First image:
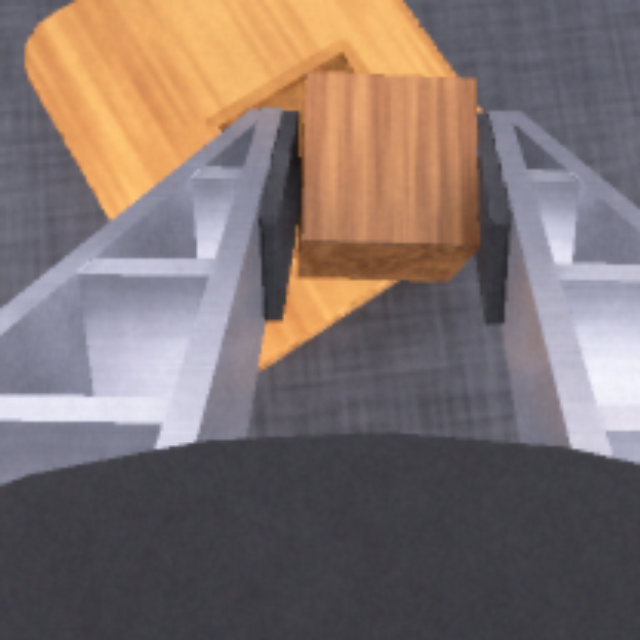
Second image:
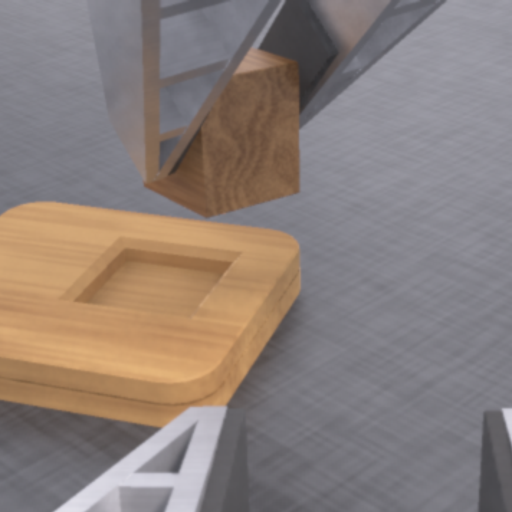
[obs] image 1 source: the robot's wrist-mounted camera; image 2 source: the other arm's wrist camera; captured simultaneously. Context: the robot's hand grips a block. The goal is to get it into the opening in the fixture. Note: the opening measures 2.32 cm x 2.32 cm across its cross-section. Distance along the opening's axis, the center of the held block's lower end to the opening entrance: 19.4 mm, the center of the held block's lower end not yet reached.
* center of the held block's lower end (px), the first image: x=373, y=205
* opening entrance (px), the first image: x=319, y=145
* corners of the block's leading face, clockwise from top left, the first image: x=301, y=132, x=445, y=137, x=448, y=282, x=296, y=278
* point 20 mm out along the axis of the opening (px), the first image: x=314, y=108
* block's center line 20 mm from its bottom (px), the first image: x=389, y=163
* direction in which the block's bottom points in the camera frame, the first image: [-0.08, 0.35, 0.93]
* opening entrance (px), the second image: x=153, y=275
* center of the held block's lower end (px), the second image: x=221, y=190
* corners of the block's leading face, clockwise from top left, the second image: x=143, y=187, x=234, y=164, x=299, y=193, x=206, y=218
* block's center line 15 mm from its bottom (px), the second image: x=217, y=105
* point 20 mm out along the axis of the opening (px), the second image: x=142, y=176
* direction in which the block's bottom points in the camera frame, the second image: [-0.01, 0.87, 0.49]
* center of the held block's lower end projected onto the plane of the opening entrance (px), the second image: x=228, y=286
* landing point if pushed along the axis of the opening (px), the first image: x=370, y=230

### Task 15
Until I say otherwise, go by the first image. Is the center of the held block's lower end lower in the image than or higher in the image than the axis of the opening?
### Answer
lower

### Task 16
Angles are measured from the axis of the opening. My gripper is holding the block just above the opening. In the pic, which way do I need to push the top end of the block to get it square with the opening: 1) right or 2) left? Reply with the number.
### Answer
2

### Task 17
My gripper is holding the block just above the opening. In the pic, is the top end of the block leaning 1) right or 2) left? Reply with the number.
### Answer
1

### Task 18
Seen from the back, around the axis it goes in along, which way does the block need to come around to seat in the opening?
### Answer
Counterclockwise

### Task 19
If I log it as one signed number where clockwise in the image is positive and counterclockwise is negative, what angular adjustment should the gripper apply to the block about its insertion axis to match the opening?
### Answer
-33.7°

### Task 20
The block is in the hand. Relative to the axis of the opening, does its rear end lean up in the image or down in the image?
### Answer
up

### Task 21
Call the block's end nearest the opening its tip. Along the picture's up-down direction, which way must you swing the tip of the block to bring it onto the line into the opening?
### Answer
Upward
